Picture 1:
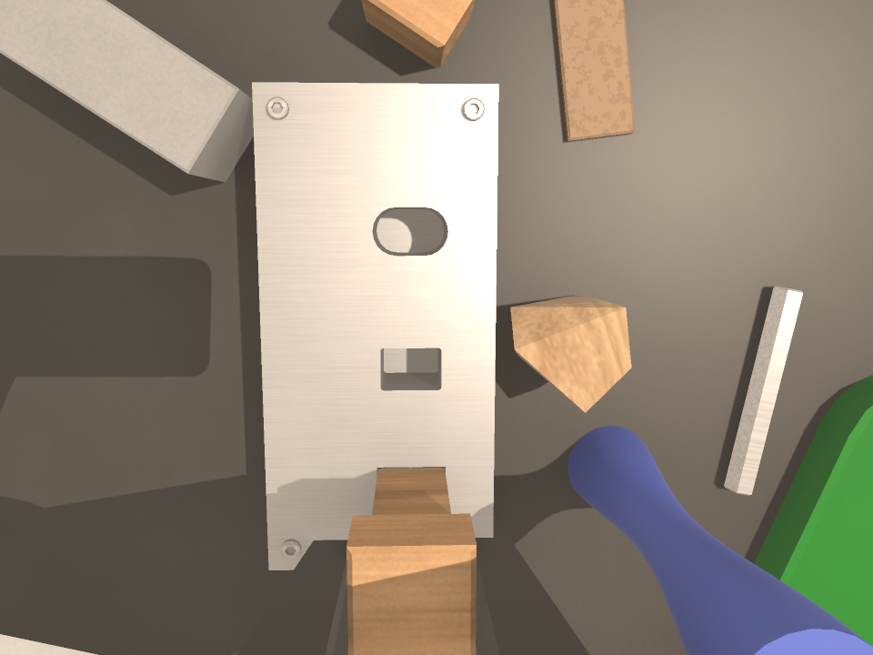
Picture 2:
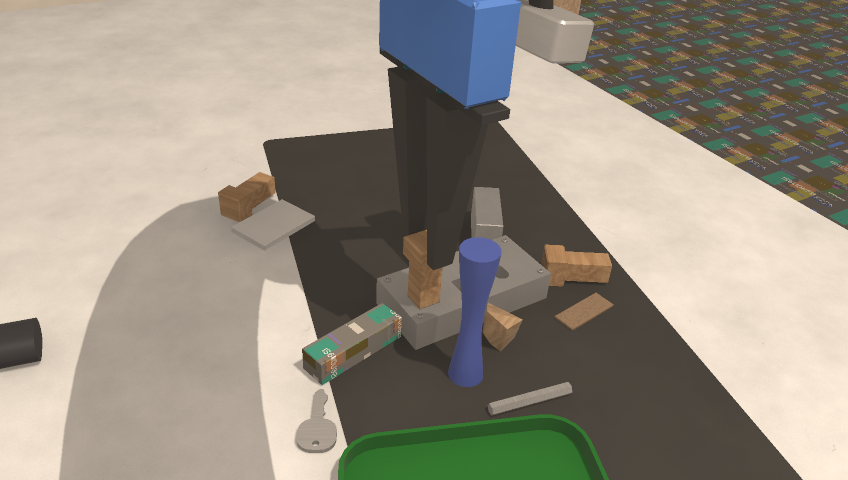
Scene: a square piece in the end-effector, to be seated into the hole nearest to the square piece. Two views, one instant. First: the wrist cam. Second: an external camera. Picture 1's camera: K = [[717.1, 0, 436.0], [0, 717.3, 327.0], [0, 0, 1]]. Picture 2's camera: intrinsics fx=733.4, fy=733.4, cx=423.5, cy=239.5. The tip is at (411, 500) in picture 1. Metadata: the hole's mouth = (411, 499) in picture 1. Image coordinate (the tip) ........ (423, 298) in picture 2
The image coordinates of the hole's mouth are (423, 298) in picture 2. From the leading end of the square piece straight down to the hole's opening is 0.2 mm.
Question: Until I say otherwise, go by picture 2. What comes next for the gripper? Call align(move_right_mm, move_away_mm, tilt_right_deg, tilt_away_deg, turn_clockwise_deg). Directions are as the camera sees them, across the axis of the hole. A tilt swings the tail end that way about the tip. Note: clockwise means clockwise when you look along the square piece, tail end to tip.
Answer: align(0.1, 0.1, 0, 0, 0)
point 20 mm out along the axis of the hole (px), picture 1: (411, 536)
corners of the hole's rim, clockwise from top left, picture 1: (377, 467), (445, 466), (445, 531), (377, 532)
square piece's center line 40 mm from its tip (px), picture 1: (411, 585)
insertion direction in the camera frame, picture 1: [-0.04, -0.14, 0.99]
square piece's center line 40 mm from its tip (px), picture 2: (426, 250)
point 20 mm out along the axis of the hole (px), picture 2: (425, 275)
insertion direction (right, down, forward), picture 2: [-0.05, 0.81, 0.58]
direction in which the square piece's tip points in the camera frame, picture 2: [-0.05, 0.81, 0.58]
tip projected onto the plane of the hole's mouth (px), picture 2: (423, 298)
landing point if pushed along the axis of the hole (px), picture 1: (411, 500)
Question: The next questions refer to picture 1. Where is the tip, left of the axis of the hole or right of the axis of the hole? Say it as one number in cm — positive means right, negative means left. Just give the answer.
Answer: 0.00
